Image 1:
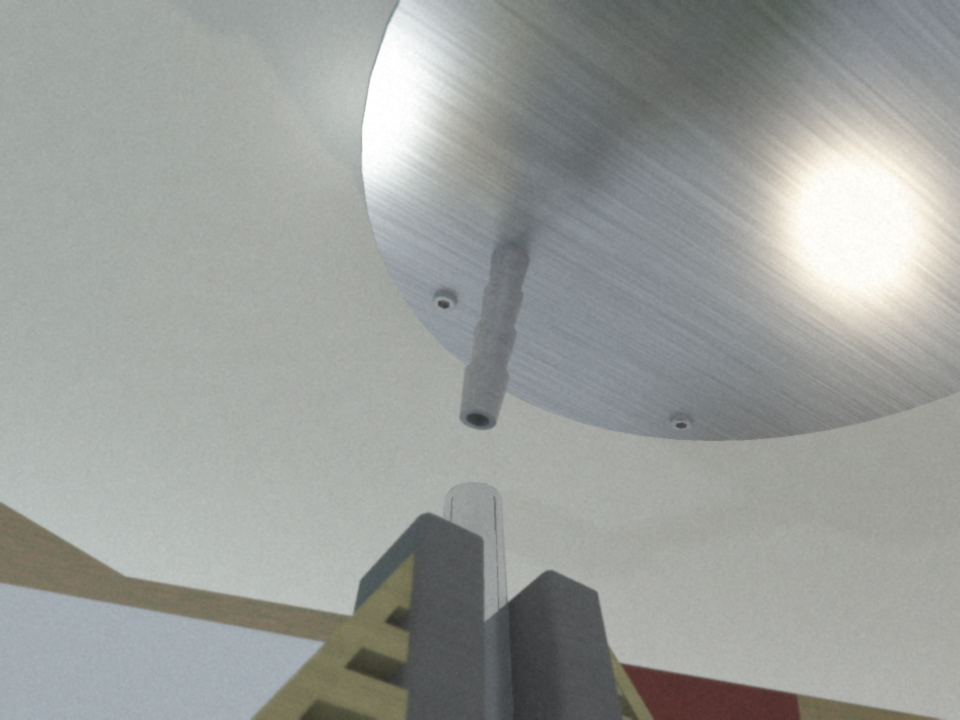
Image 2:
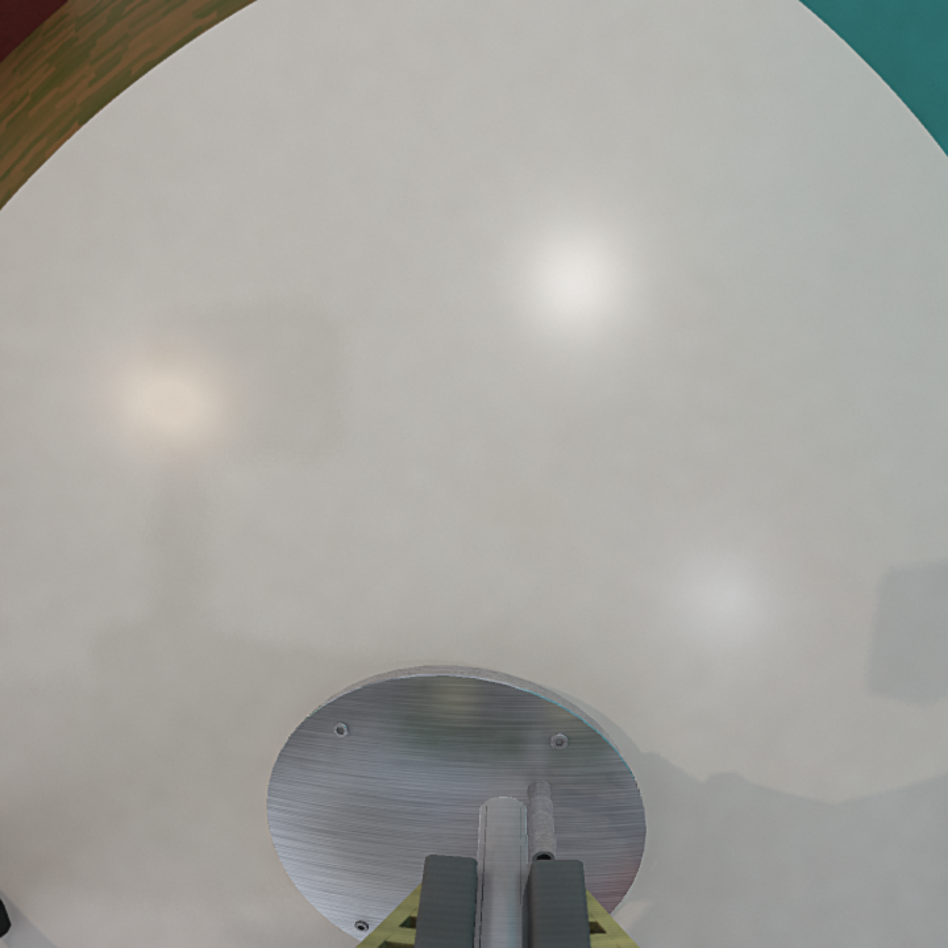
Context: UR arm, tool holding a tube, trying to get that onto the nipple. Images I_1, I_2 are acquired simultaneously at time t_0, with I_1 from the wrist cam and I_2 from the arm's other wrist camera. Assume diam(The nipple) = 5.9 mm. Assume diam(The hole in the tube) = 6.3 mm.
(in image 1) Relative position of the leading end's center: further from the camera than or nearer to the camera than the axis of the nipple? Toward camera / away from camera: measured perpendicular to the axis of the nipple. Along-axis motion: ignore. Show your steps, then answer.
Image 1: leading end at [473, 501], nipple at [477, 419]
Image 2: leading end at [503, 808], nipple at [543, 859]
Let g be the gap along the axis, d the offset away from image 1's camera, and s the offset to the right in image 1
s ≈ 1.5 mm
In image 1 it looks 11.5 mm out along the axis: 0.85 g + 0.52 d - 0.01 s = 11.5
In image 2 it looks -10.3 mm out along the axis: 0.62 g - 0.75 d + 0.25 s = -10.3
Solving: g = 3.2 mm, d = 16.9 mm
Answer: further
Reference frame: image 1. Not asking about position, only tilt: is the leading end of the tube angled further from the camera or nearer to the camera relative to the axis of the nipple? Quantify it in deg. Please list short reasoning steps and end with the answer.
If it were straight, the tube would be seen about 67° from end-on
It's seen about 47° from end-on
Its back end leans 67 - 47 = 20° nearer to the camera, so its leading end points further from the camera
Answer: 20 degrees further
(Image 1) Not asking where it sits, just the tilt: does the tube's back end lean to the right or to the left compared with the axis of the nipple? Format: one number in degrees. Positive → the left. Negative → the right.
-7
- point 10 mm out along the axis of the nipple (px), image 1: [462, 495]
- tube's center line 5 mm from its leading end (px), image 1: [473, 529]
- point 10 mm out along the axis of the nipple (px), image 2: [545, 890]
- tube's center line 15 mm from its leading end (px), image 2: [502, 877]
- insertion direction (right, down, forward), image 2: [0.07, 0.06, 1.00]
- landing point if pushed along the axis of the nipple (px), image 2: [503, 800]
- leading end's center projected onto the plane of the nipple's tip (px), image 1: [477, 481]
